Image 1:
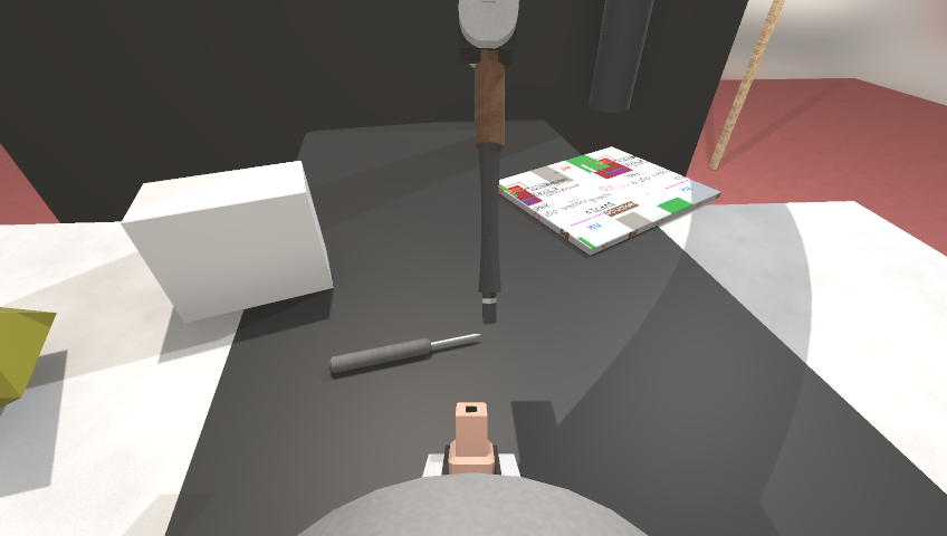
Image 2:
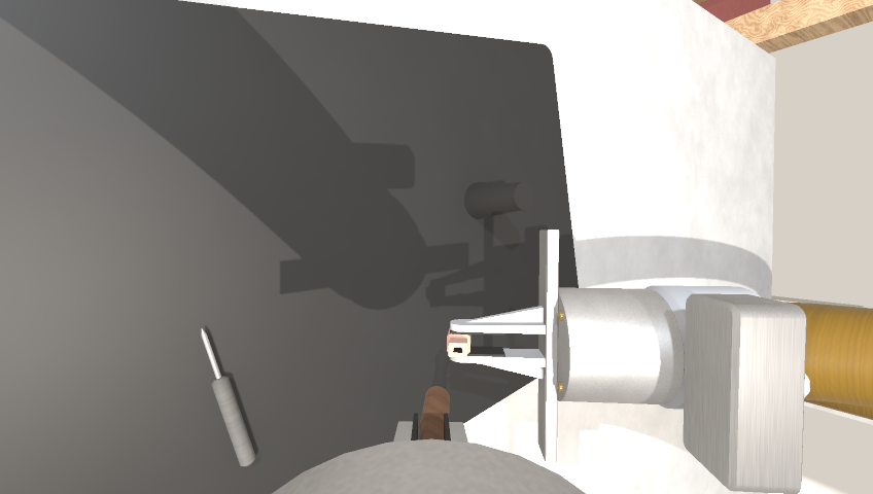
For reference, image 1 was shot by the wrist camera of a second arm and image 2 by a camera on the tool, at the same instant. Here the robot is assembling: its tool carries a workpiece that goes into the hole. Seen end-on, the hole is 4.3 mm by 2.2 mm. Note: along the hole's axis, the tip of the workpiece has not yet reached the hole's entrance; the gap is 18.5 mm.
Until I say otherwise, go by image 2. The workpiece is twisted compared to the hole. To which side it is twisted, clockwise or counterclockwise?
Clockwise
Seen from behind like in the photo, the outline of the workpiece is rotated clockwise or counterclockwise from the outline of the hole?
clockwise
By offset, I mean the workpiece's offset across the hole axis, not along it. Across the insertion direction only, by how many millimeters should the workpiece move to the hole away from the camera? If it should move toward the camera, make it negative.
+3.4 mm
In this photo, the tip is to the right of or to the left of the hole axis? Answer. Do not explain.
left
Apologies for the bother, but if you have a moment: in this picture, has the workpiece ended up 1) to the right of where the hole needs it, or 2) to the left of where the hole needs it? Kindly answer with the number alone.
2
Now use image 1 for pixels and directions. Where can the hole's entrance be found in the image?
(471, 409)
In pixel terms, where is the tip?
(490, 323)
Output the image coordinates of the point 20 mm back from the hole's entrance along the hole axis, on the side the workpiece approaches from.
(471, 319)
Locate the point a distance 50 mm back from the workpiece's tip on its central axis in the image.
(489, 113)
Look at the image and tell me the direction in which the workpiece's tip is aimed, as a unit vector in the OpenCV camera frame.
[0.00, 1.00, 0.01]
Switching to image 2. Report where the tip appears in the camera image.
(443, 353)
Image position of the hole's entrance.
(457, 350)
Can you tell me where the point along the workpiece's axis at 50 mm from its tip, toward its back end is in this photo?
(436, 409)
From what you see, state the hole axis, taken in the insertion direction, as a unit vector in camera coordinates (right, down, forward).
[0.11, -0.03, 0.99]
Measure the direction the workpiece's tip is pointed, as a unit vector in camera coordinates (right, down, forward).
[0.07, -0.03, 1.00]
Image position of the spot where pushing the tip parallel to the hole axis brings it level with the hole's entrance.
(446, 340)
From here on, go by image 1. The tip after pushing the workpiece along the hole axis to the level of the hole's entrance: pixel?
(490, 401)
